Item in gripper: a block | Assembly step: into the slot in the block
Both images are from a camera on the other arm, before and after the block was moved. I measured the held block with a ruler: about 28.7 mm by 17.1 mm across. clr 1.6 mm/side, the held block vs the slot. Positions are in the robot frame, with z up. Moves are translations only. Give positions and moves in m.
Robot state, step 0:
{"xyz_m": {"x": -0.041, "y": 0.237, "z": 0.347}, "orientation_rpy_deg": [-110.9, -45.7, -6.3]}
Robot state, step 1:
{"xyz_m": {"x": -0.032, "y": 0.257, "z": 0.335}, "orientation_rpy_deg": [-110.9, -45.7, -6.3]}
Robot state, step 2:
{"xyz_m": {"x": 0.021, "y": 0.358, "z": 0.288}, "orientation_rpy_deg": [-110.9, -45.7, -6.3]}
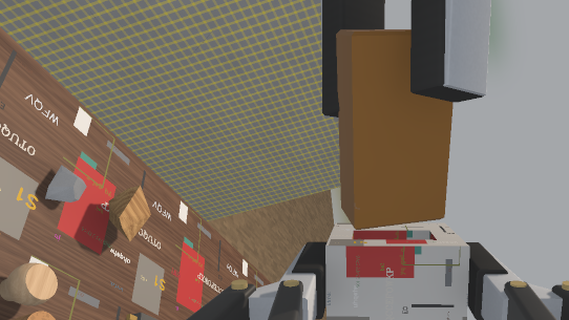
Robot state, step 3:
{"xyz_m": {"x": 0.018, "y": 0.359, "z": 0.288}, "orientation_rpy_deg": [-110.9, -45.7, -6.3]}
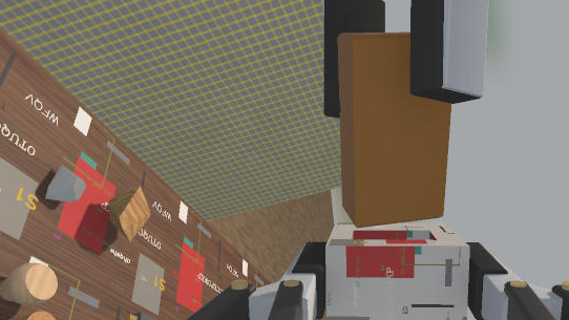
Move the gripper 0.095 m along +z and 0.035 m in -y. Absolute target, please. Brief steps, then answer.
Now at {"x": 0.018, "y": 0.359, "z": 0.288}
Move by {"x": 0.000, "y": -0.035, "z": 0.095}
x: 0.018 + 0.000 = 0.018
y: 0.359 - 0.035 = 0.324
z: 0.288 + 0.095 = 0.383
So: {"x": 0.018, "y": 0.324, "z": 0.383}
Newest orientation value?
[-110.9, -45.7, -6.3]
